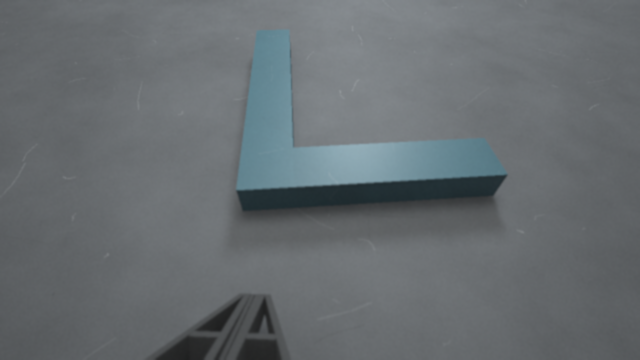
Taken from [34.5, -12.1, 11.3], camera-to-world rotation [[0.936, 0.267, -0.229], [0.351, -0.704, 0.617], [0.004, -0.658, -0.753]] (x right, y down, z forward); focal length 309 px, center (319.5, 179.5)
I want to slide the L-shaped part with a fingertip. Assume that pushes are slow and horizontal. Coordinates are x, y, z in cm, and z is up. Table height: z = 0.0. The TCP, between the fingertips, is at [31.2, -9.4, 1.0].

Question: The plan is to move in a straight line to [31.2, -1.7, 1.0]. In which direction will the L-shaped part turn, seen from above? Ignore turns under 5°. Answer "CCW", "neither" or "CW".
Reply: CCW
